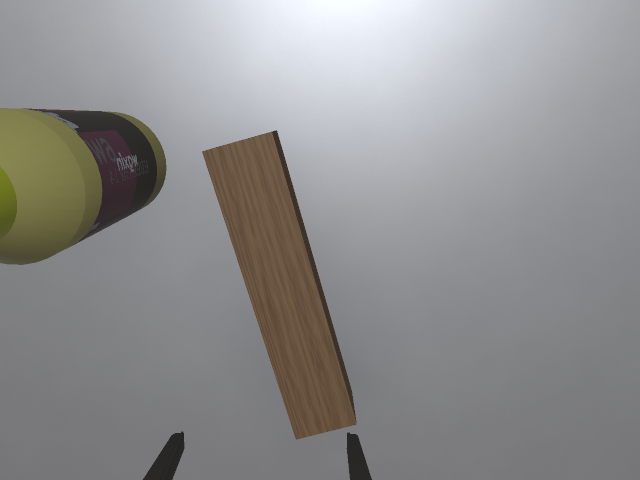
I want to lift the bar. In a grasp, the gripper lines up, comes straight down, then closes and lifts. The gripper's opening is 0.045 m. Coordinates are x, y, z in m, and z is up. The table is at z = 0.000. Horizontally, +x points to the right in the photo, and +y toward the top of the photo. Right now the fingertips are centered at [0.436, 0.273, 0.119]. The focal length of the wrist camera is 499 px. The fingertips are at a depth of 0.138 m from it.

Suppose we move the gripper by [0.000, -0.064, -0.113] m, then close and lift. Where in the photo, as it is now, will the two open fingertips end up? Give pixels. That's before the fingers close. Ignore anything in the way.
[246, 411] and [331, 412]

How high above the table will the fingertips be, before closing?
0.006 m

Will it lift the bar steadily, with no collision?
No.
